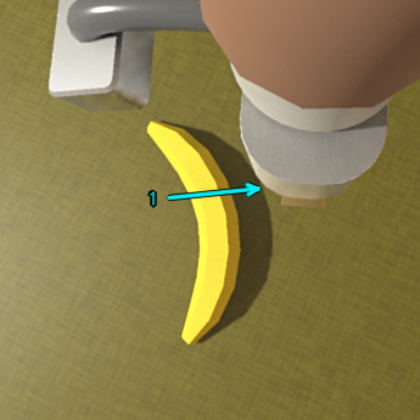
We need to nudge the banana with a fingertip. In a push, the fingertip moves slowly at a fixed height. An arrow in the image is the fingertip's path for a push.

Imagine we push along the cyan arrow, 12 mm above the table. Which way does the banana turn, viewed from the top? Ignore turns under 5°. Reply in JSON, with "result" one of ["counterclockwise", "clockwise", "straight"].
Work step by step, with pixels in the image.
The push goes from (169, 197) to (257, 188).
In the image, it goes mostly right.
The center of mass is at (205, 220).
The push's line passes above the center of mass.
Pushing right, above the center of mass, turns it clockwise.
Answer: {"result": "clockwise"}
